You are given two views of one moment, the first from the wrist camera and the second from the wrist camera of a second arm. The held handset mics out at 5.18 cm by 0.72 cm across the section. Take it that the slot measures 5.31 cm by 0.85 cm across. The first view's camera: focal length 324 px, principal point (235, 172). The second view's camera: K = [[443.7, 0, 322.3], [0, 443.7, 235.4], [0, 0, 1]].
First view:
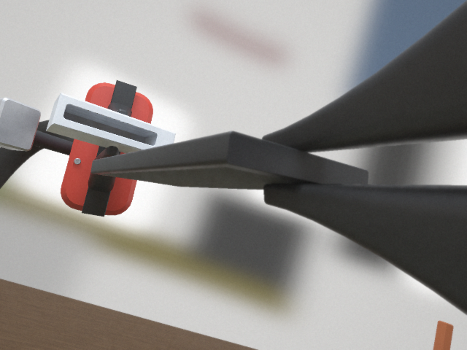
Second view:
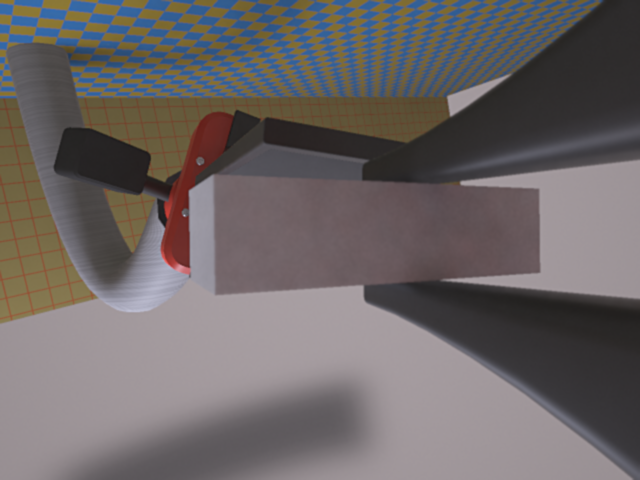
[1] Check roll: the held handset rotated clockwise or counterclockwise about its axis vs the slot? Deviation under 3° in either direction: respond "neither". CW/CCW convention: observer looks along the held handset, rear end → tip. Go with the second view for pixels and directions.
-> counterclockwise

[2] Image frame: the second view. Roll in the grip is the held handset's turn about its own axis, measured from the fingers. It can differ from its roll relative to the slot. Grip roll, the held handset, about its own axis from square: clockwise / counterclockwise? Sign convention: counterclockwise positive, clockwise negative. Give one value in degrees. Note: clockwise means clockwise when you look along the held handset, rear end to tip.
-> -11

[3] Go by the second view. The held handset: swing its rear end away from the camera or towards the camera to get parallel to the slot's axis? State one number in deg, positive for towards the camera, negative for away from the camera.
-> 0

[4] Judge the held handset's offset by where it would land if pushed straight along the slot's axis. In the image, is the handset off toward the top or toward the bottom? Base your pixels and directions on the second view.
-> Top

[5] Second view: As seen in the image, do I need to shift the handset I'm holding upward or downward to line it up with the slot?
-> downward

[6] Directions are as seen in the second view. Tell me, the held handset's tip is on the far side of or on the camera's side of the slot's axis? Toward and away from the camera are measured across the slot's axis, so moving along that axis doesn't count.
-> far side

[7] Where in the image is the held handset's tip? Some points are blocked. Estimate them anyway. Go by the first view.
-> (140, 174)

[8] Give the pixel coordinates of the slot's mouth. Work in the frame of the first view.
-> (114, 126)

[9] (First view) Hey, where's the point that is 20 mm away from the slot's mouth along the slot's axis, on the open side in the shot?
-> (124, 121)

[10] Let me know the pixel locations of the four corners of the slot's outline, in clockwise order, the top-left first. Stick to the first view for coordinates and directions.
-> (67, 103), (157, 133), (154, 146), (62, 118)

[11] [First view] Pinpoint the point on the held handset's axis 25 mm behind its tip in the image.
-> (157, 173)

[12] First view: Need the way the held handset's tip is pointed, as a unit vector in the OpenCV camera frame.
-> [-0.59, 0.02, 0.81]

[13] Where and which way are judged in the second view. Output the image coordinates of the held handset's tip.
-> (351, 144)

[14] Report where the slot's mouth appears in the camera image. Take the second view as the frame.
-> (323, 233)

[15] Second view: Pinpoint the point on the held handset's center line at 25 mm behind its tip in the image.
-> (316, 158)

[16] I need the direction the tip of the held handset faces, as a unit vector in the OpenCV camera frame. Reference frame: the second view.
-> [0.41, 0.00, -0.91]

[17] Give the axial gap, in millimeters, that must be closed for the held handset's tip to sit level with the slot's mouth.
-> 16 mm

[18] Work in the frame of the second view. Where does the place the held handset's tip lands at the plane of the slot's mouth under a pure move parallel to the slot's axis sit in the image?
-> (381, 133)

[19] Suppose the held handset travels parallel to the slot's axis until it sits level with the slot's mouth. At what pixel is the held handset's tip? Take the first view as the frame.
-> (131, 174)
